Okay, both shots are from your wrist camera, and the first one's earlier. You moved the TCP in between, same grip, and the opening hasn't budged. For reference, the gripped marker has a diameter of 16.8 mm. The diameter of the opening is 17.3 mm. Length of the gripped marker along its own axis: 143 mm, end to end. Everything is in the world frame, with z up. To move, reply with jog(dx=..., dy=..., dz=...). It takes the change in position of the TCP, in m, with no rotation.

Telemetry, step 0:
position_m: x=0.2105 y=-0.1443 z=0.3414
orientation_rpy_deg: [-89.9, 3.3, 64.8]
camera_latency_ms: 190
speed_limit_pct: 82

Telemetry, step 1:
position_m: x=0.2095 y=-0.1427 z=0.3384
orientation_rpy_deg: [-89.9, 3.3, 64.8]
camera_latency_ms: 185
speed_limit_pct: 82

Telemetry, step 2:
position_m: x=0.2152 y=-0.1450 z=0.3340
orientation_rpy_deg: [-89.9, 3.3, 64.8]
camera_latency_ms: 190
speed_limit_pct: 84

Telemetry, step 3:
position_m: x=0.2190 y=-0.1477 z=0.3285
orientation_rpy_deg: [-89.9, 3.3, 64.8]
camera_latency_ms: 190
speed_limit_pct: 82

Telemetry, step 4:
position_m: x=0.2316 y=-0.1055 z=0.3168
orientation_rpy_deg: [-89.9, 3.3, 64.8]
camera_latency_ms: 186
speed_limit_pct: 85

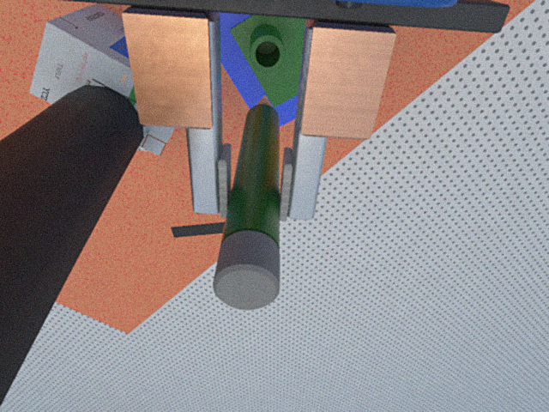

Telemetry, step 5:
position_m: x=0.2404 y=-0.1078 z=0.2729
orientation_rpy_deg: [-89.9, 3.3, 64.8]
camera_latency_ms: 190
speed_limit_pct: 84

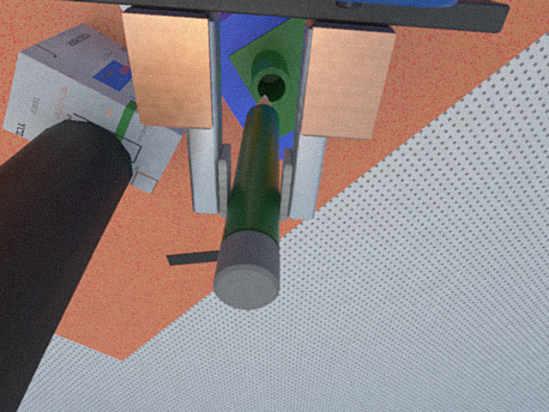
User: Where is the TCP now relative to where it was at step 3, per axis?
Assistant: x=0.0214 y=0.0399 z=-0.0556

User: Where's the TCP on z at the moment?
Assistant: 0.2729

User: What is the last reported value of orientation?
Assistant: [-89.9, 3.3, 64.8]

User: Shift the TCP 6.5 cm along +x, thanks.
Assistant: jog(dx=0.0650, dy=0.0000, dz=0.0000)
